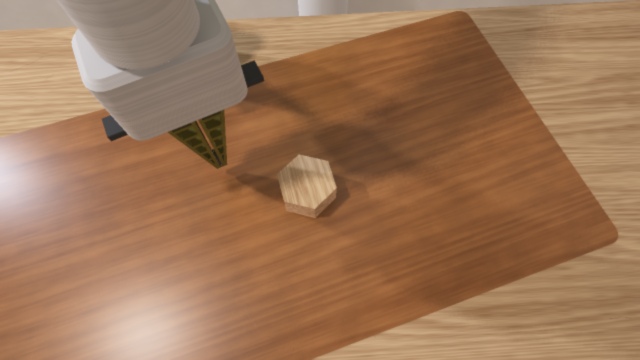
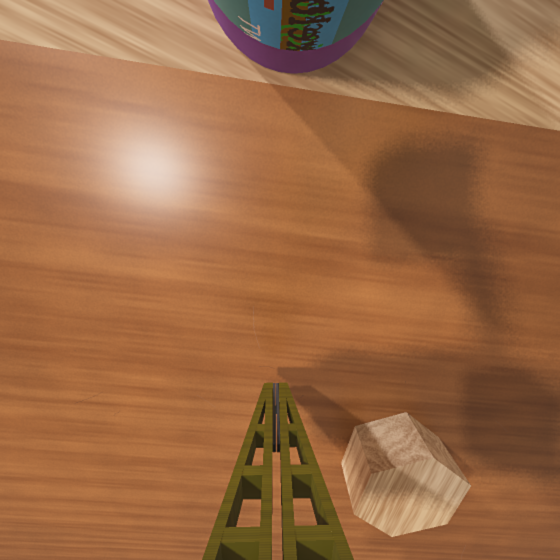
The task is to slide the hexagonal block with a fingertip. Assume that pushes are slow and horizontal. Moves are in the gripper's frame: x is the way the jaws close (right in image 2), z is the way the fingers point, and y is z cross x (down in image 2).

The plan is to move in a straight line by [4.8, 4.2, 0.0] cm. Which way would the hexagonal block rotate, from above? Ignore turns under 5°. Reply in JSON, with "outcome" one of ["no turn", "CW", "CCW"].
{"outcome": "no turn"}
